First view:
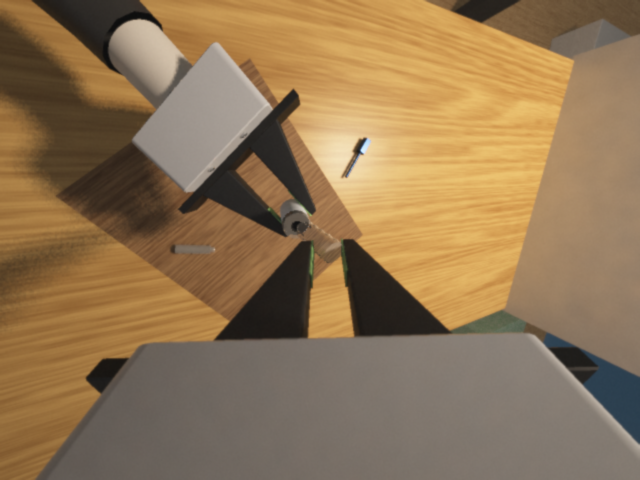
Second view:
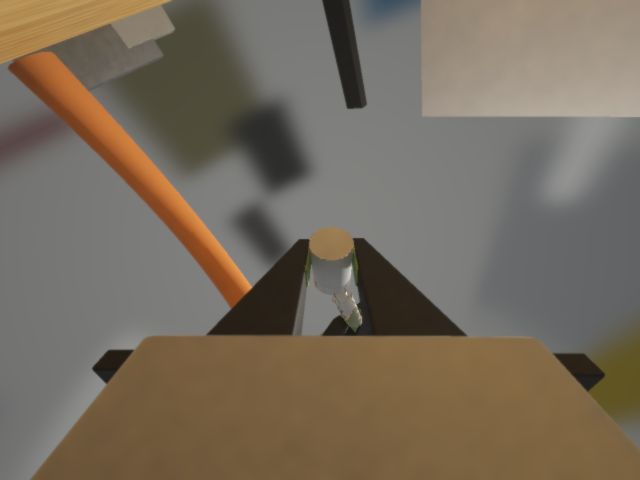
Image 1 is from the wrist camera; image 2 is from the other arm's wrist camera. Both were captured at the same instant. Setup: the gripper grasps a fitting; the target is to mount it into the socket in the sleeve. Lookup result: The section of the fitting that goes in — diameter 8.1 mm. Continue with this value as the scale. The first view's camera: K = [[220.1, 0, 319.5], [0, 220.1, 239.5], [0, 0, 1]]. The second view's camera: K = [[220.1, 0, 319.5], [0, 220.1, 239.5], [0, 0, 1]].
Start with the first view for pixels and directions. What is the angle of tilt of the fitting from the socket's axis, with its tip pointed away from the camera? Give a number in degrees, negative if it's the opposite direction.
6.3
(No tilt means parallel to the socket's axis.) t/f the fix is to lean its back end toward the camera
false
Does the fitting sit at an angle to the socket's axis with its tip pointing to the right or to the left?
left
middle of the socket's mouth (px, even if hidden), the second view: (331, 278)
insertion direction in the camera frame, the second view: [-0.05, -0.67, -0.74]
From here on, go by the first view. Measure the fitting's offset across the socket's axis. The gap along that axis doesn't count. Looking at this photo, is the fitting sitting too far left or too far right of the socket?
It's sitting too far right.
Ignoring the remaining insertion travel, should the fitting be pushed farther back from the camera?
Yes.
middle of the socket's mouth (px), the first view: (297, 226)
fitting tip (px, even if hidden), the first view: (302, 227)
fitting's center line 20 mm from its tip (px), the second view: (346, 305)
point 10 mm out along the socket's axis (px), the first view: (298, 232)
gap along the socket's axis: 12.6 mm
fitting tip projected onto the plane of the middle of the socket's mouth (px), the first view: (299, 220)
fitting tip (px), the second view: (339, 292)
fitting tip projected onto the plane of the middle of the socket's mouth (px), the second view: (340, 282)
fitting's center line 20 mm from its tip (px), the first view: (312, 236)
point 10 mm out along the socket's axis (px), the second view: (332, 287)
